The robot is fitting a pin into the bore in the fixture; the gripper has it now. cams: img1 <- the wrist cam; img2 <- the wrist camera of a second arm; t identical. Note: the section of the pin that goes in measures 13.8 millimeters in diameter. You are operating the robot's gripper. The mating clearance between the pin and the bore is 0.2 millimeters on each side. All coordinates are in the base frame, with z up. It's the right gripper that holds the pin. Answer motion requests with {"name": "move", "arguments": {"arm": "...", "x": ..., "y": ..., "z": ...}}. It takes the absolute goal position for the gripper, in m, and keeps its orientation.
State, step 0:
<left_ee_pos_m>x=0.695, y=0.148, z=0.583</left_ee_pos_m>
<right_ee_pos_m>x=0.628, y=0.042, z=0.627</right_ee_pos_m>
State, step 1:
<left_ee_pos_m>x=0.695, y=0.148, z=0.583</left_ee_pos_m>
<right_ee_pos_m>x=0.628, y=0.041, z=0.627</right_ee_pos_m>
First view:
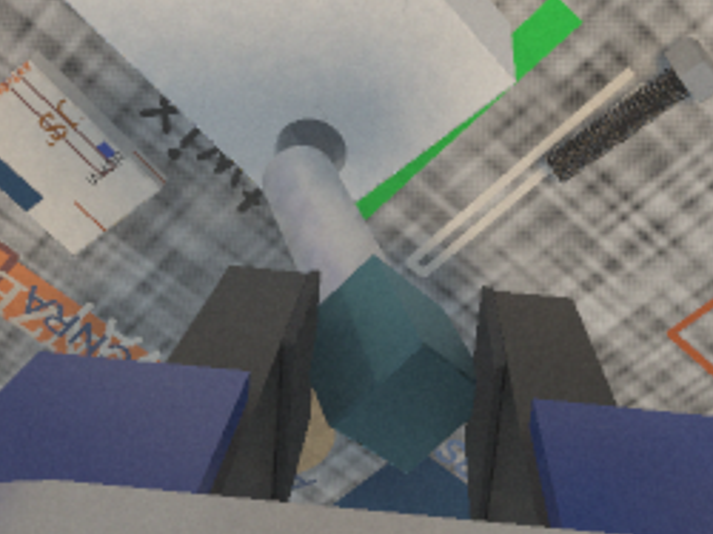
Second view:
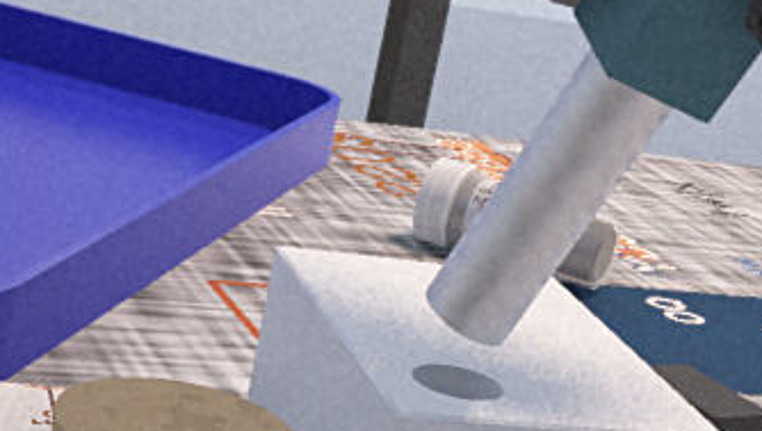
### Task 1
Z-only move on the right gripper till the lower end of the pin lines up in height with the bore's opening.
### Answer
{"name": "move", "arguments": {"arm": "right", "x": 0.628, "y": 0.041, "z": 0.617}}
